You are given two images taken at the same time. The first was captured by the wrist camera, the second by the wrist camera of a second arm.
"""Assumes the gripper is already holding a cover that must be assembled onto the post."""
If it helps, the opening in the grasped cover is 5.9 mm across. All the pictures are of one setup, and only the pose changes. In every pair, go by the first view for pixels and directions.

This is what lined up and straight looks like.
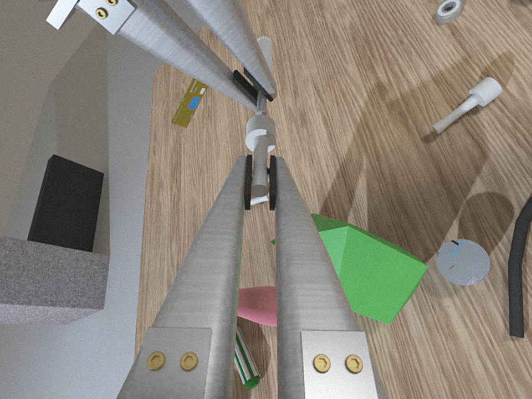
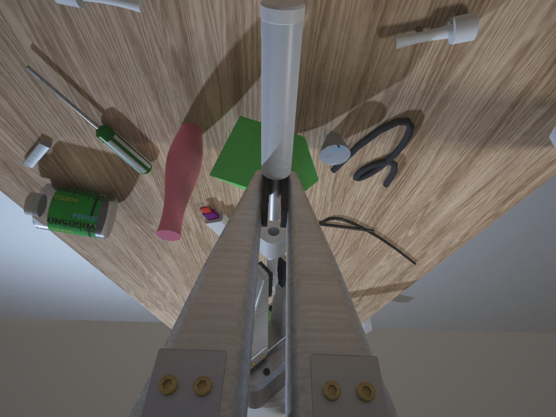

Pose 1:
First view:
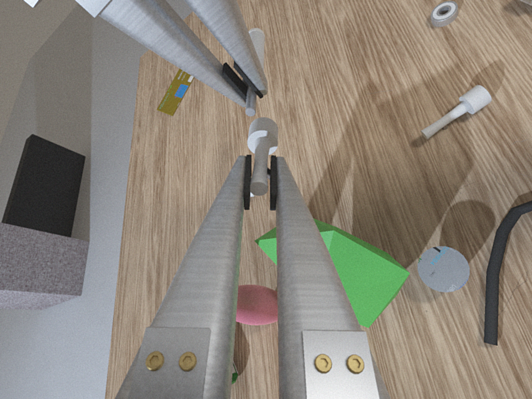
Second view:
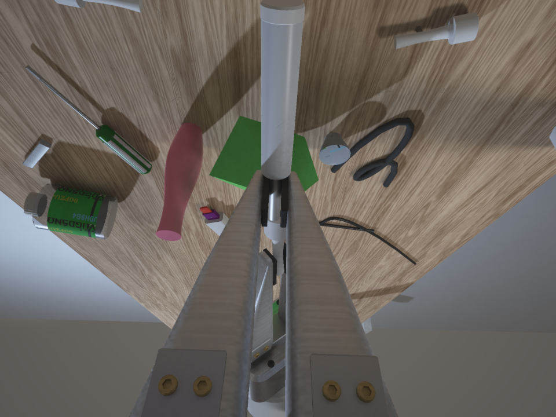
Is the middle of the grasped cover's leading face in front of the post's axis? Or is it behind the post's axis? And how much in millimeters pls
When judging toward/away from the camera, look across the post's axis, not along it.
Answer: 6 mm behind
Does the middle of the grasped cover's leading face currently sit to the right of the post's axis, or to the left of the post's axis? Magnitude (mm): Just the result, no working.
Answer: 7 mm right
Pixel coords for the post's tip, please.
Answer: (250, 112)
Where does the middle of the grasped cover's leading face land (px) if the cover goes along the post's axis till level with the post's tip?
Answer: (264, 122)
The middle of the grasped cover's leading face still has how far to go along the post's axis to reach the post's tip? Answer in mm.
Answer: 6 mm

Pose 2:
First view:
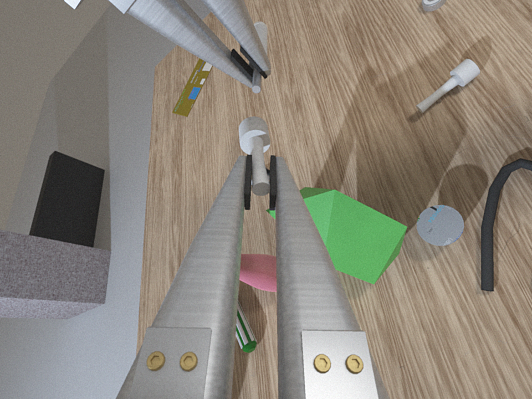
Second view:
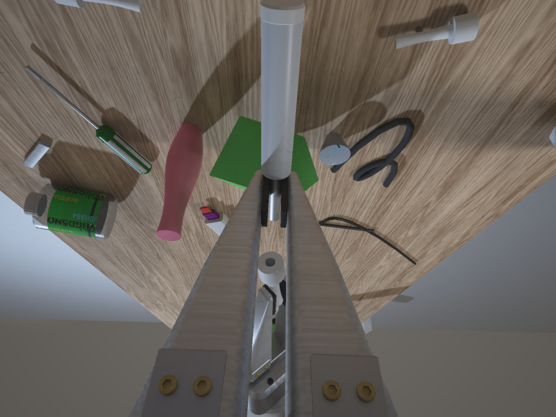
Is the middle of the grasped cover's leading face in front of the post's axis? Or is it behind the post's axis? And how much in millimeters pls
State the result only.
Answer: 1 mm behind
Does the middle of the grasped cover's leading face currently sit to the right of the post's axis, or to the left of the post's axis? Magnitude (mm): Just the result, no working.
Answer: 1 mm left
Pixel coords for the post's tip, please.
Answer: (256, 89)
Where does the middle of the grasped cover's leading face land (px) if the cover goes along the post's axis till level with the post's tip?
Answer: (255, 91)
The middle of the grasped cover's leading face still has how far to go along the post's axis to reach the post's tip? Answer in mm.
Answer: 37 mm

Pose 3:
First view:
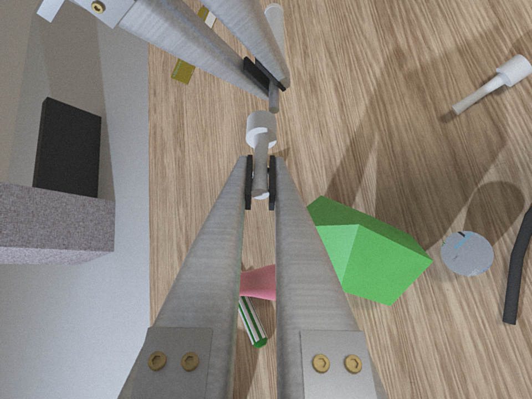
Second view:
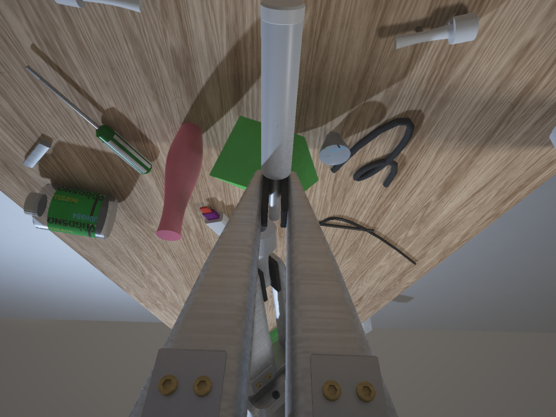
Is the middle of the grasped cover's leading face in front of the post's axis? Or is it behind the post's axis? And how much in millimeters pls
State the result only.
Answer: 2 mm behind
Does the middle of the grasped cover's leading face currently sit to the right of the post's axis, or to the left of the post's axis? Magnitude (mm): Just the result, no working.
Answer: 6 mm left
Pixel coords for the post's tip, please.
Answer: (274, 110)
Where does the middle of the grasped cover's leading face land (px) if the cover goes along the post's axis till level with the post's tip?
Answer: (262, 113)
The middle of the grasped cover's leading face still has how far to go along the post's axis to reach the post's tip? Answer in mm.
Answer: 5 mm
